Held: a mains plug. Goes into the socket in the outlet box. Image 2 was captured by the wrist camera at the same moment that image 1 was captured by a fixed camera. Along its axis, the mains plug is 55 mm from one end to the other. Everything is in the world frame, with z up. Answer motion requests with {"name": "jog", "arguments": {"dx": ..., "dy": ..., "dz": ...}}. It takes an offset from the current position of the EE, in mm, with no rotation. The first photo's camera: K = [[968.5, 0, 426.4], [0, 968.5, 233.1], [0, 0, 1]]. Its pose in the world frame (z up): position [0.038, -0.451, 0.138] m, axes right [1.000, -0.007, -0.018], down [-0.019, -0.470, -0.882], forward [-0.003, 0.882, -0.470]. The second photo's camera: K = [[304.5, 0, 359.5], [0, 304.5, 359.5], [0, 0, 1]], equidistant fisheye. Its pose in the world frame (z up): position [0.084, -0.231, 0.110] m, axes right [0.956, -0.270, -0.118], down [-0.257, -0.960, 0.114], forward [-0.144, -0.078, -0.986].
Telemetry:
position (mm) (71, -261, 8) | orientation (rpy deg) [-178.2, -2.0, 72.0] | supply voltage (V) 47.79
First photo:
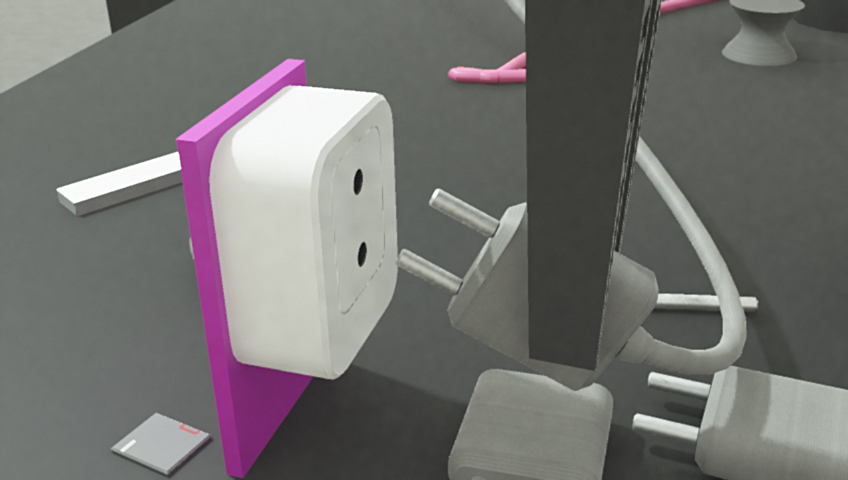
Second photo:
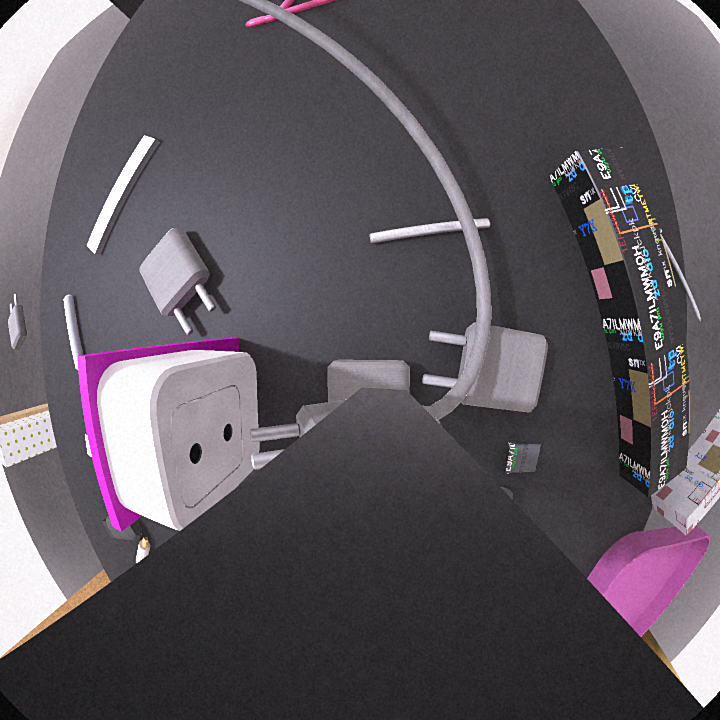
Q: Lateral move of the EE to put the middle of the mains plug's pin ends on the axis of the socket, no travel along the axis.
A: {"name": "jog", "arguments": {"dx": 0, "dy": 0, "dz": 0}}
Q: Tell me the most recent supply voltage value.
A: 47.79 V
